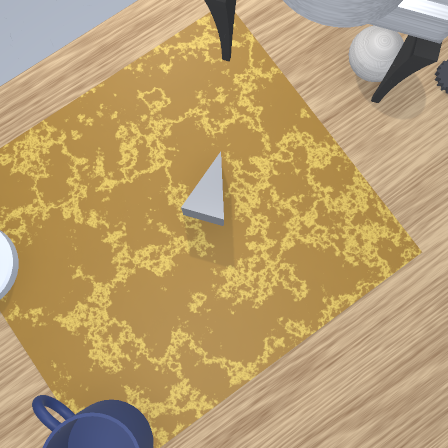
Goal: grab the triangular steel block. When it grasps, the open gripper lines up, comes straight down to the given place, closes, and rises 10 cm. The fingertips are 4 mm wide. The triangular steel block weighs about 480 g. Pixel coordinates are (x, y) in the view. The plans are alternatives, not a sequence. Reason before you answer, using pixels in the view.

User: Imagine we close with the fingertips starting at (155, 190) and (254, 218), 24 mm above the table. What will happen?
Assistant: Way in: clear.
The fingers overlap it by 16 mm from their tips.
Width at the pads: 38 mm
Once gripped, the pads press on it about 20° from head-on.
Weight: about 480 g
Center of mass: (209, 196), 10 mm horizontally from the middle of where it's gripped
The pads can hold that.
Answer: It's held firmly, and lifts cleanly.

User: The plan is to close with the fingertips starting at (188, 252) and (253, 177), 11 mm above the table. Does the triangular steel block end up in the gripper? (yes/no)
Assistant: Way in: clear.
The fingers overlap it by 28 mm from their tips.
They meet a corner or a slope.
That's too steep for friction to hold.
Answer: no

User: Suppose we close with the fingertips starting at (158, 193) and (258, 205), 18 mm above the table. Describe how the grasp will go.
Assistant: Way in: clear.
The fingers overlap it by 22 mm from their tips.
Width at the pads: 34 mm
Once gripped, the pads press on it about 20° from head-on.
Weight: about 480 g
Center of mass: (209, 196), 4 mm horizontally from the middle of where it's gripped
The pads can hold that.
Answer: It's held firmly, and lifts cleanly.

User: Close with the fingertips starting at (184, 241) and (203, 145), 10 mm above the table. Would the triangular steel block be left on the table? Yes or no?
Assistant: Way in: clear.
The fingers overlap it by 29 mm from their tips.
They meet a corner or a slope.
That's too steep for friction to hold.
Answer: Yes

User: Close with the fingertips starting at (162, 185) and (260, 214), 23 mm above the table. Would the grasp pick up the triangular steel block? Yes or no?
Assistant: Way in: clear.
The fingers overlap it by 16 mm from their tips.
Width at the pads: 33 mm
Once gripped, the pads press on it about 20° from head-on.
Weight: about 480 g
Center of mass: (209, 196), 3 mm horizontally from the middle of where it's gripped
The pads can hold that.
Answer: Yes

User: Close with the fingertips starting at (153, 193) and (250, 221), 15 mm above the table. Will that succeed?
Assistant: Way in: clear.
The fingers overlap it by 25 mm from their tips.
Width at the pads: 40 mm
Once gripped, the pads press on it about 20° from head-on.
Weight: about 480 g
Center of mass: (209, 196), 12 mm horizontally from the middle of where it's gripped
The pads can hold that.
Answer: Yes.

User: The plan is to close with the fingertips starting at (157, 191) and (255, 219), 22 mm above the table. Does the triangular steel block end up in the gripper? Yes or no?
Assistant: Way in: clear.
The fingers overlap it by 18 mm from their tips.
Width at the pads: 38 mm
Once gripped, the pads press on it about 20° from head-on.
Weight: about 480 g
Center of mass: (209, 196), 10 mm horizontally from the middle of where it's gripped
The pads can hold that.
Answer: Yes

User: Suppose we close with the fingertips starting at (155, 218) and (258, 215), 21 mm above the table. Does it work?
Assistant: Way in: clear.
The fingers overlap it by 18 mm from their tips.
They meet a corner or a slope.
That's too steep for friction to hold.
Answer: No
